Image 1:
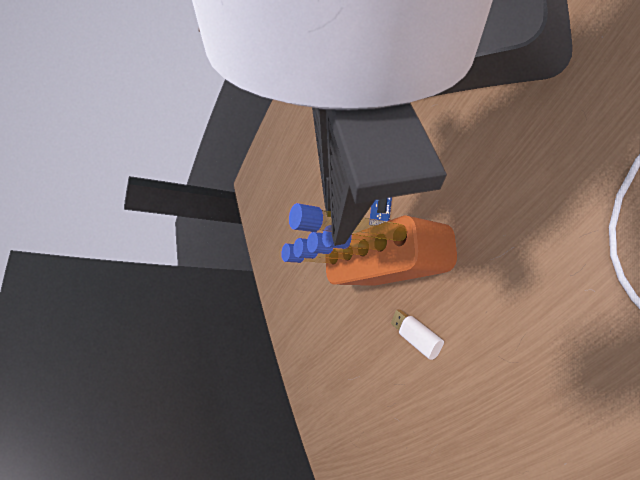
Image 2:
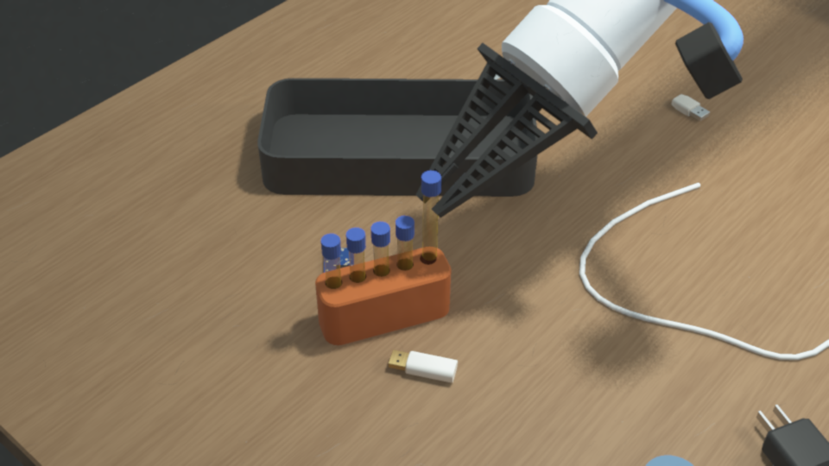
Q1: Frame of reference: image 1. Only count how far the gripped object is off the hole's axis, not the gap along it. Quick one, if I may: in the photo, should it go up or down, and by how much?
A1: Down, 2 mm
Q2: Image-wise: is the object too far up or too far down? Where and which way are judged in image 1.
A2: Too far up
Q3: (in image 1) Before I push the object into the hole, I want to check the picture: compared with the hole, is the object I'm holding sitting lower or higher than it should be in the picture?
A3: higher
